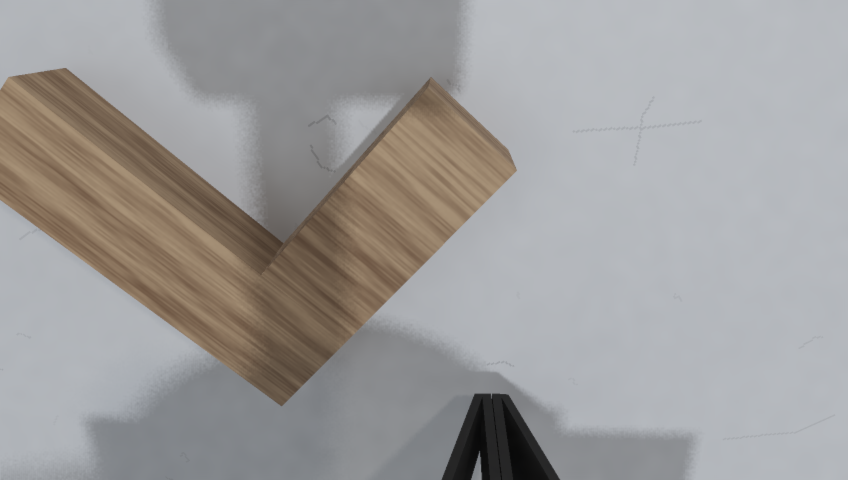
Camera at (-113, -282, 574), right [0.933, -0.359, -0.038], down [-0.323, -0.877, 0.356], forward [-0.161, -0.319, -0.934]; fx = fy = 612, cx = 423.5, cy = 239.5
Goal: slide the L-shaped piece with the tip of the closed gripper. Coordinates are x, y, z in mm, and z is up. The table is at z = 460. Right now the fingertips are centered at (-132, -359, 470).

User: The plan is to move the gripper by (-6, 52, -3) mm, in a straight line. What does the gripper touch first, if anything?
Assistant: The L-shaped piece
